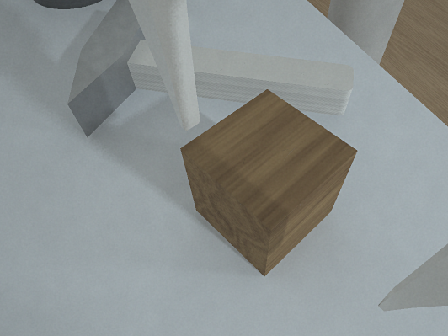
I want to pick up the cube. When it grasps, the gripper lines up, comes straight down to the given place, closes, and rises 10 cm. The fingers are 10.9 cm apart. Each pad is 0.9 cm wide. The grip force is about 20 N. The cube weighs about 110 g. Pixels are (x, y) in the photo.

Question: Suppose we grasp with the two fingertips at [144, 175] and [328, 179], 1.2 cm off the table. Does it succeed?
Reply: No
